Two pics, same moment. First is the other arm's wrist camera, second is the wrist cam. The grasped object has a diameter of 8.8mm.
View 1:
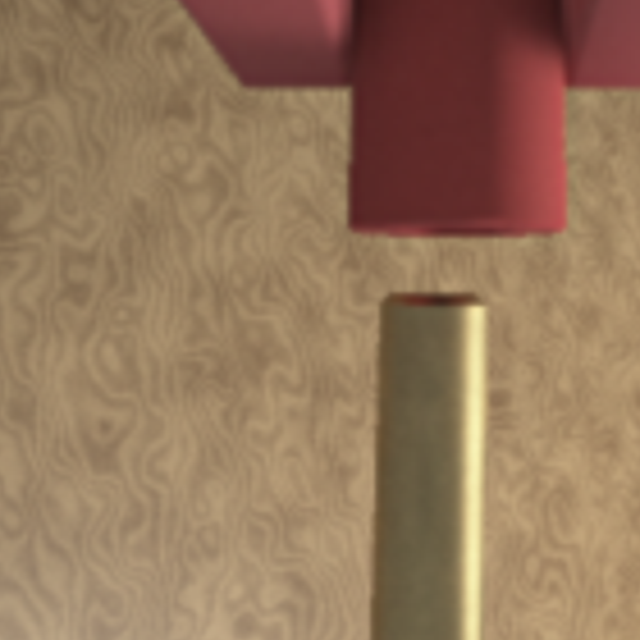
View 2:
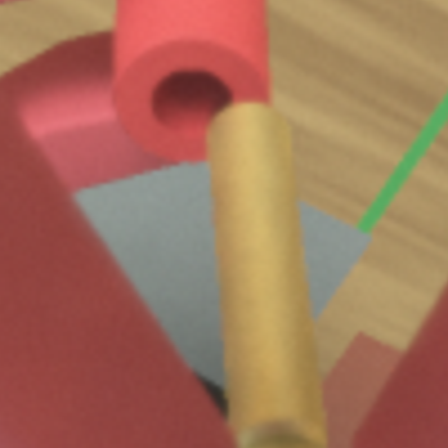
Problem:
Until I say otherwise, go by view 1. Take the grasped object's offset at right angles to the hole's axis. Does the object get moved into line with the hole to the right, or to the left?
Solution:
right

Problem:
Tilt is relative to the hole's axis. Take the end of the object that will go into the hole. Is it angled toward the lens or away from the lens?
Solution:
Toward the lens

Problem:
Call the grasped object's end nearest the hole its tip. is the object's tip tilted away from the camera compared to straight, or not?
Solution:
no

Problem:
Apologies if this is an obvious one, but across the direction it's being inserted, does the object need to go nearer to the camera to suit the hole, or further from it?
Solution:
nearer

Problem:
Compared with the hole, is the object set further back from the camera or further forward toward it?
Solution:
Further back
